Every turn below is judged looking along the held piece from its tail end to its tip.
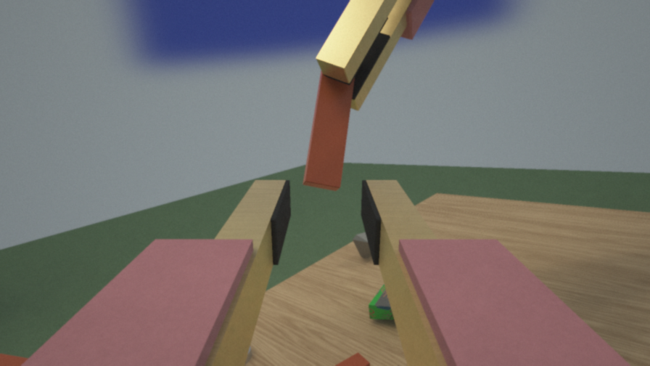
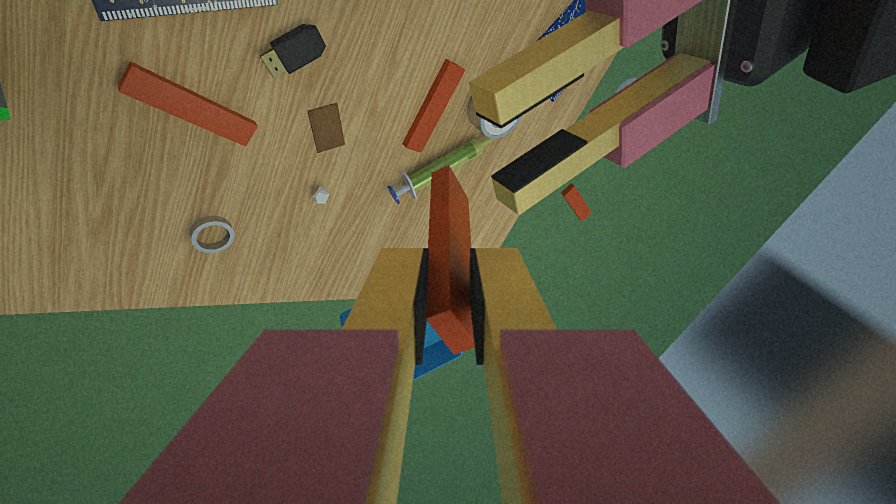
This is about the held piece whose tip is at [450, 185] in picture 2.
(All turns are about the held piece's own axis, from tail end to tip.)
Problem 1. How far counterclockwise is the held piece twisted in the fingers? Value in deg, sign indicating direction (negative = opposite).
27
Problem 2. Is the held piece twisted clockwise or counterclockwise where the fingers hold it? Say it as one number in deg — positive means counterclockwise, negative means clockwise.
27
